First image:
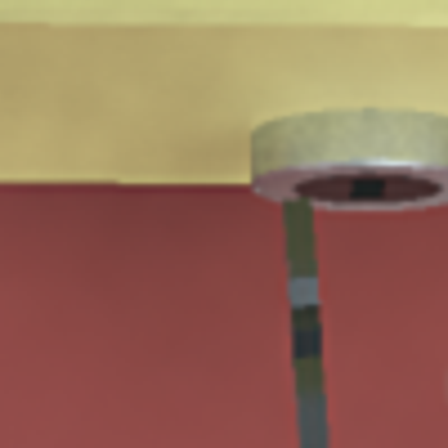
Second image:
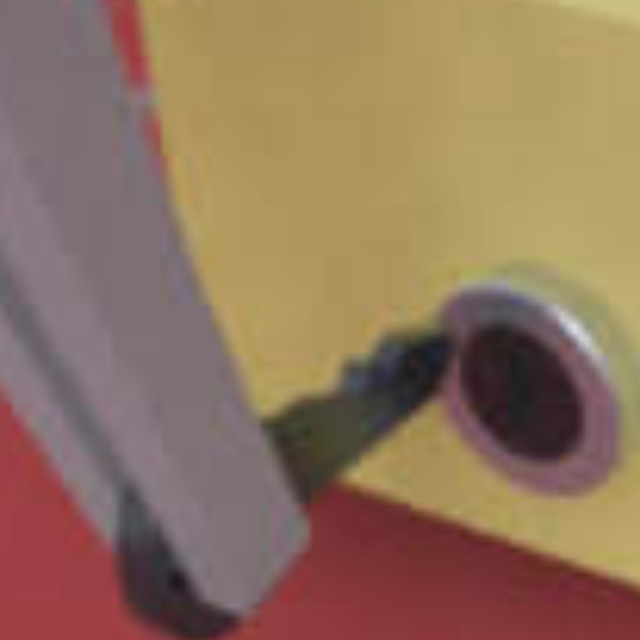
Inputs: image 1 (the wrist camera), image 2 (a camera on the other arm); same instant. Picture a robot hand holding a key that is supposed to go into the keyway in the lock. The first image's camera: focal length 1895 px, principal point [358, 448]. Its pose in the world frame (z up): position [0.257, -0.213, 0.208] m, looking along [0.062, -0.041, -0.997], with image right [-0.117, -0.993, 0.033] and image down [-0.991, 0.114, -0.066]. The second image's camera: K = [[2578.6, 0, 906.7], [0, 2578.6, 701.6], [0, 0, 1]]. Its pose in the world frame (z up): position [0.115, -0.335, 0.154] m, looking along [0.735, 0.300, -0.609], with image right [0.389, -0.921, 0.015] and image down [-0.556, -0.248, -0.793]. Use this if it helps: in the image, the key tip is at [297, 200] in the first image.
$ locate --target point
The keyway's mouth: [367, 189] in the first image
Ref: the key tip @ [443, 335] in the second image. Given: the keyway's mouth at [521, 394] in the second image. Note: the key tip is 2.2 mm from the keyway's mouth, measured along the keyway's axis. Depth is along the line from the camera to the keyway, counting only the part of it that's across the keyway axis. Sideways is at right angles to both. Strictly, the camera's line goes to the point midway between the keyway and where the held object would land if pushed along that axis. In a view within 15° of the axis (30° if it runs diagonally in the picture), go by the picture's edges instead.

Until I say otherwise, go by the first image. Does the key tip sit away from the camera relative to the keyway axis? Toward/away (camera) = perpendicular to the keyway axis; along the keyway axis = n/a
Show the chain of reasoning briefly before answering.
The first image: tip at [297, 200], keyway at [367, 189]
The second image: tip at [443, 335], keyway at [521, 394]
Let g be the gap along the axis, d the offset away from the first image's camera, and s the offset to the right in the first image
s ≈ -6.6 mm
In the first image it looks 1.0 mm out along the axis: 0.98 g + 0.2 d = 1.0
In the second image it looks -8.4 mm across the axis (down is positive): 0.74 d + 0.67 s = -8.4
Solving: g = 2.1 mm, d = -5.4 mm
=> No
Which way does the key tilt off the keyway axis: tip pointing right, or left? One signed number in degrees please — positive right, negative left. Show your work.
Tip at [297, 200]
20 mm back along its center line: [311, 417]
If it were straight, that would be at [297, 418]
The difference has a component of 14.0 px right
At about 10.97 px/mm, that's 14.0 / 10.97 = 1.3 mm
Its tail end leans asin(1.3 / 20) = 4° that way, so its tip points left
=> -4
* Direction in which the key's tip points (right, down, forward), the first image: [-0.07, -1.00, 0.05]
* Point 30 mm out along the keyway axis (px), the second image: [309, 551]
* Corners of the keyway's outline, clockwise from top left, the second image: [503, 348], [531, 357], [538, 439], [511, 430]
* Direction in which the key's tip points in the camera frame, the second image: [0.43, -0.56, 0.71]
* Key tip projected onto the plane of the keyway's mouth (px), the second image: [457, 325]
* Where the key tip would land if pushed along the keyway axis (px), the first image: [297, 177]
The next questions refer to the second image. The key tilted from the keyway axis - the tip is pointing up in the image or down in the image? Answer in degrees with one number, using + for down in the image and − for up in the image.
-3
